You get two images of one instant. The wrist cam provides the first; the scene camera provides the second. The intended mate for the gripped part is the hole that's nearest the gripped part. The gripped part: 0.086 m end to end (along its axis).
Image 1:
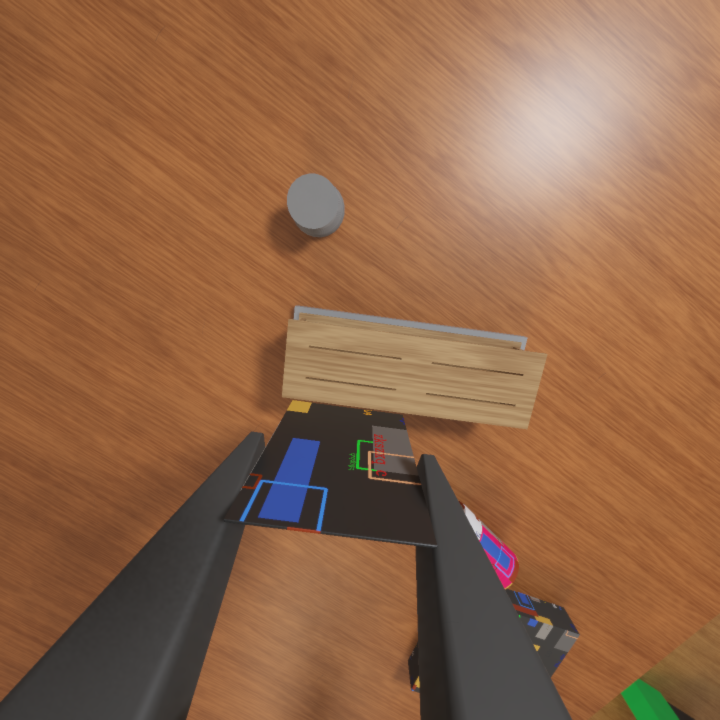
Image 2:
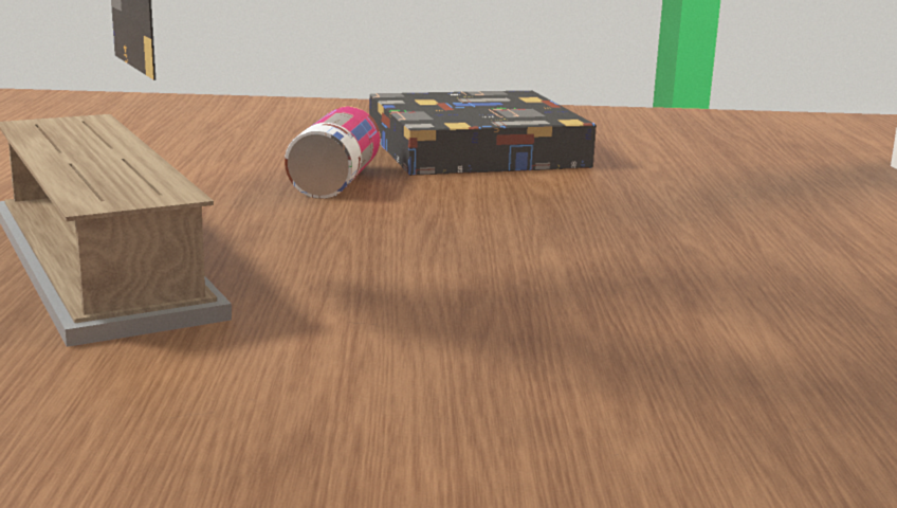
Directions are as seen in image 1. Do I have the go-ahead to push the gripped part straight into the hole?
Yes. It's lined up and straight, so guide it straight in.
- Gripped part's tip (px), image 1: (347, 408)
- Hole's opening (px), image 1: (351, 383)
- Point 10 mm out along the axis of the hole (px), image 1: (350, 389)
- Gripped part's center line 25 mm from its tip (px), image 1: (344, 430)
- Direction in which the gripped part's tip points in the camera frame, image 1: [0.02, -0.24, 0.97]
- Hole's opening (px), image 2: (140, 176)
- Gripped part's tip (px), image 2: (134, 67)
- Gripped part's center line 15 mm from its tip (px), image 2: (131, 23)
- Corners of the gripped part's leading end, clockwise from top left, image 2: (115, 56), (118, 56), (155, 79), (152, 79)
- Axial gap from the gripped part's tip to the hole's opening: 39 mm
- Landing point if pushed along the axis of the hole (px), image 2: (140, 176)
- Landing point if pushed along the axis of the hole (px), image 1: (350, 383)
